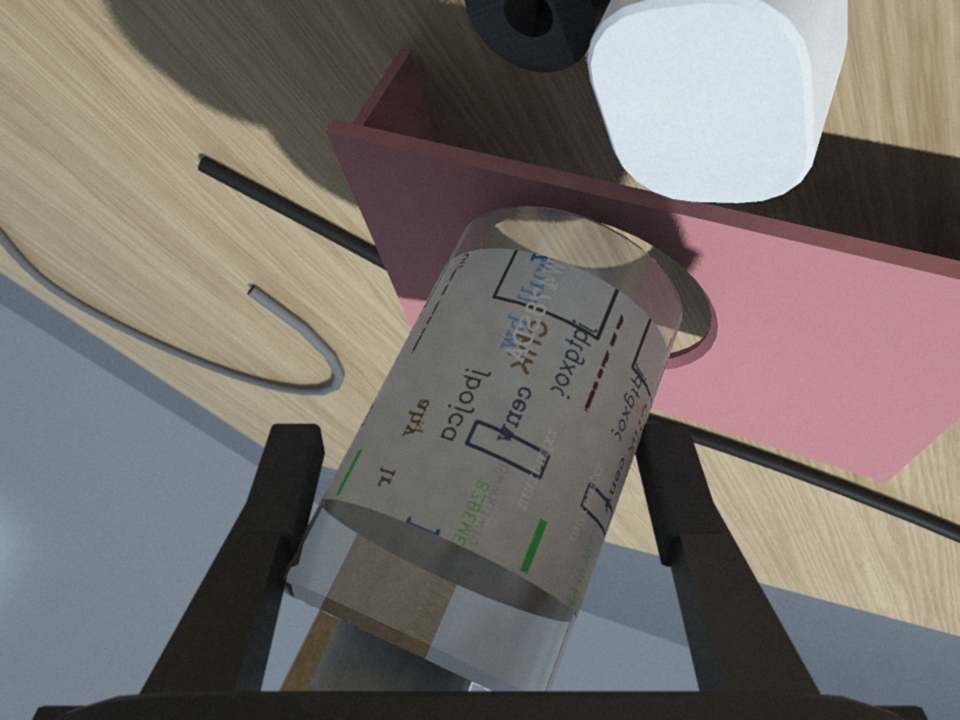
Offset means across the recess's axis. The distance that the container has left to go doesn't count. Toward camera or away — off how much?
16.3 mm toward the camera.
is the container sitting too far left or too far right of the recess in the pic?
too far left
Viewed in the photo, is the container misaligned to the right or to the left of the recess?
Left
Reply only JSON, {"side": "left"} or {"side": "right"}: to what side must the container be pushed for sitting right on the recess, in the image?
{"side": "right"}
